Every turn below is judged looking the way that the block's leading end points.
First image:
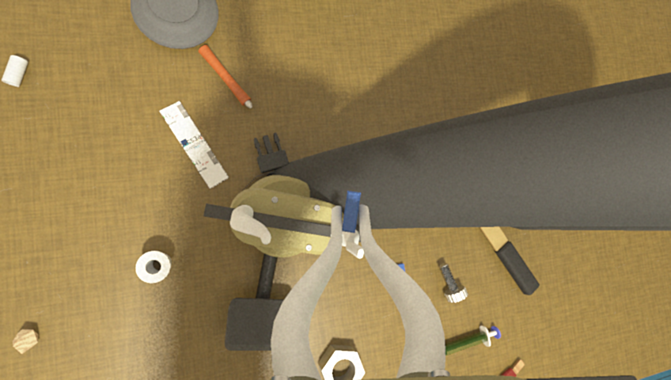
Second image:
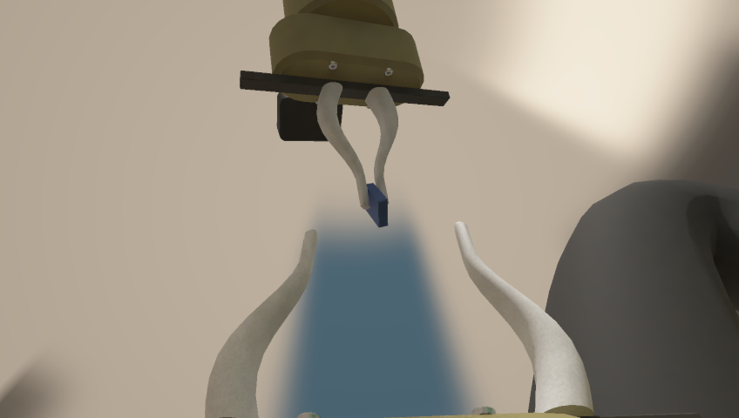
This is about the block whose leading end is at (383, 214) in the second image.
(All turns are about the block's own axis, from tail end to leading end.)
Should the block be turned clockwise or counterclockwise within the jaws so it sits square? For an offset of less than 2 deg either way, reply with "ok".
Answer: Counterclockwise
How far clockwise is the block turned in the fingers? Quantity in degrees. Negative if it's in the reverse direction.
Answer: 11
